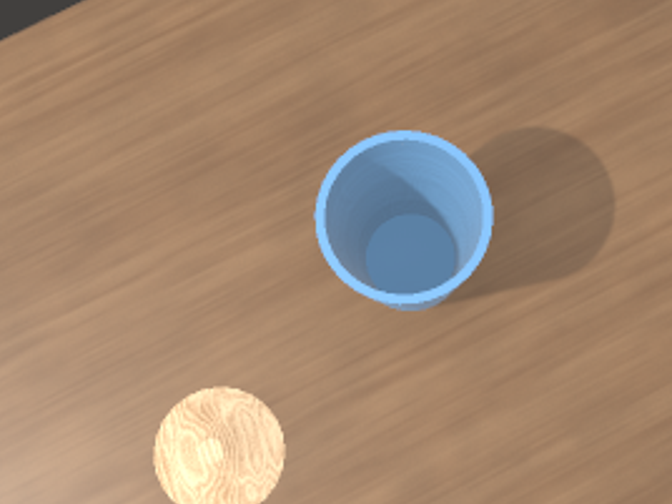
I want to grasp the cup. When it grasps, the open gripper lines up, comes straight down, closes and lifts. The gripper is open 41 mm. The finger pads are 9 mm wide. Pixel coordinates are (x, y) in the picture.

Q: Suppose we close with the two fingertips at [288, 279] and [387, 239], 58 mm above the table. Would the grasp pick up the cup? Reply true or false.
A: true
